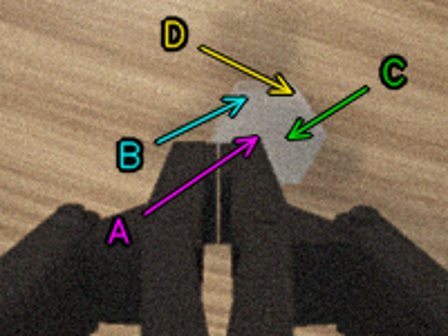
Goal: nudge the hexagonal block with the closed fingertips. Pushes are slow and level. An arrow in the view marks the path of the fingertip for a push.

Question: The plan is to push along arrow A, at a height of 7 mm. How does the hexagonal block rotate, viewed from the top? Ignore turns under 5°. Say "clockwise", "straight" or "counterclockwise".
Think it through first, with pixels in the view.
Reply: The push goes from [144, 214] to [255, 138].
In the view, it goes mostly right.
The center of mass is at [267, 131].
The push's line passes through the center of mass.
Pushing right, through the center of mass, slides it with almost no turn.
Answer: straight
